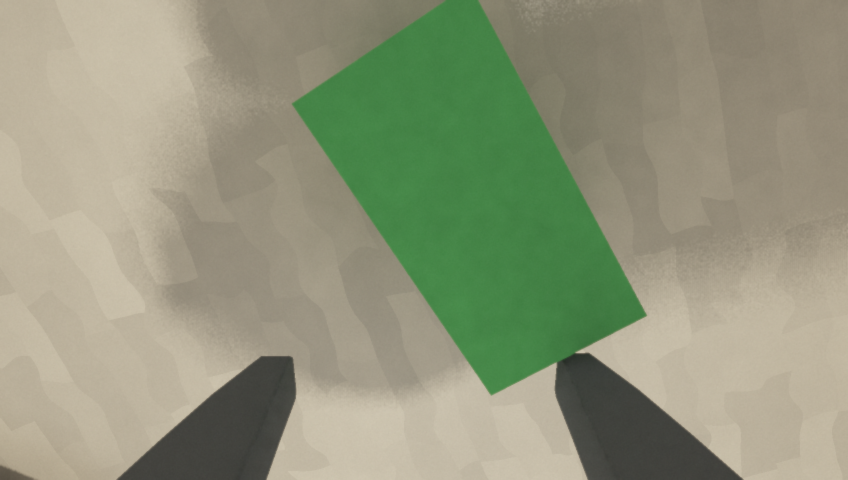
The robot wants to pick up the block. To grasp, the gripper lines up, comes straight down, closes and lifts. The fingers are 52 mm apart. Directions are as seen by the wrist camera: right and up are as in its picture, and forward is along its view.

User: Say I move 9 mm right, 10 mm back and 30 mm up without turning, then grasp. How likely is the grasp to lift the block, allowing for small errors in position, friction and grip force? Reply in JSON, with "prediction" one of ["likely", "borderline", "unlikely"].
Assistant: {"prediction": "likely"}

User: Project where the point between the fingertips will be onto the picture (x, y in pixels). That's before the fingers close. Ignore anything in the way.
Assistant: (477, 221)

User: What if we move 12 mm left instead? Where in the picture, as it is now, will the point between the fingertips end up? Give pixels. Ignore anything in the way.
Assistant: (366, 373)

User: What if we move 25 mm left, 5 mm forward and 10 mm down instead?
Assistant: (305, 416)

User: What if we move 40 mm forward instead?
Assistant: (425, 337)
